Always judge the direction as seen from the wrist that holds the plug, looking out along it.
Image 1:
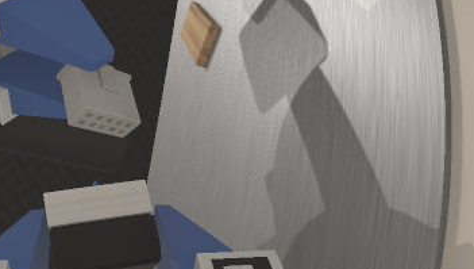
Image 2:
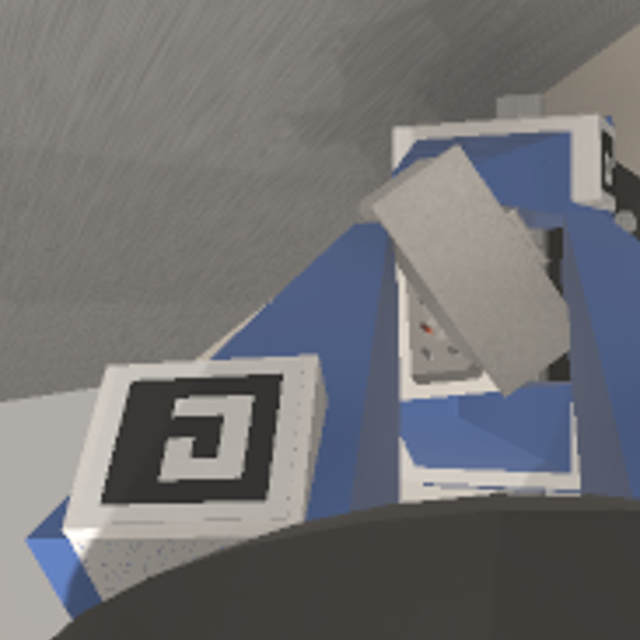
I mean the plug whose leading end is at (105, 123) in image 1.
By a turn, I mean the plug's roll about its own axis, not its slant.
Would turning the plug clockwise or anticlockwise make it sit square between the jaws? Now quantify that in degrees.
clockwise, 32 degrees
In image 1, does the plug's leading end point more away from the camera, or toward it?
toward
